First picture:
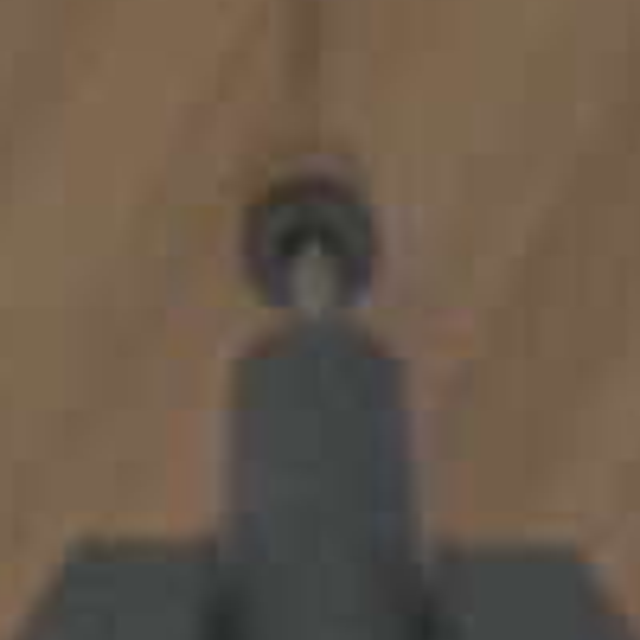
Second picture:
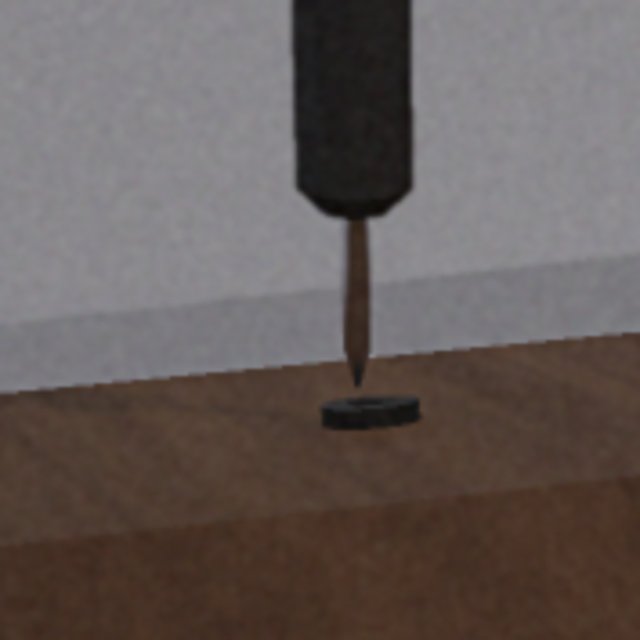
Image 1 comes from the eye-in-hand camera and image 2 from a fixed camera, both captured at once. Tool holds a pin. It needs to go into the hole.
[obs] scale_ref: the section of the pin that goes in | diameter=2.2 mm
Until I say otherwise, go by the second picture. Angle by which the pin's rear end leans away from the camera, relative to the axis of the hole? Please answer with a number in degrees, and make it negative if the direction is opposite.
-8

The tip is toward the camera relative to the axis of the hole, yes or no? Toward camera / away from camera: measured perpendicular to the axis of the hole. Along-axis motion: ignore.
no

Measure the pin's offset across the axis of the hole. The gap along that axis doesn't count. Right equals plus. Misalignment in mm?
-0.8 mm

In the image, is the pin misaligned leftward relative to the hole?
Yes

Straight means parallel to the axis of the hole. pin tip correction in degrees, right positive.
4

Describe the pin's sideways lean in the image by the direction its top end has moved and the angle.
Right, 4°
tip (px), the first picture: (312, 237)
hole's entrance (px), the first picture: (310, 253)
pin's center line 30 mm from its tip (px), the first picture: (321, 568)
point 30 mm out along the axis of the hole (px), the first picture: (348, 492)
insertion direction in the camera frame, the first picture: [-0.02, -0.26, 0.97]
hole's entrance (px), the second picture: (369, 402)
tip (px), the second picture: (357, 388)
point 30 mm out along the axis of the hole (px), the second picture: (337, 15)
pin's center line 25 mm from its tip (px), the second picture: (352, 72)
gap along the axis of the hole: 0.0010 m
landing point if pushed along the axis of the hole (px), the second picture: (358, 401)
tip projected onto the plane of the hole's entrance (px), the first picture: (310, 230)

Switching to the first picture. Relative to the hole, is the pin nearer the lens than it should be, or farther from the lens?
Nearer

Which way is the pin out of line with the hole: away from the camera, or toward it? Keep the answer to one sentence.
It is out of line toward the camera.
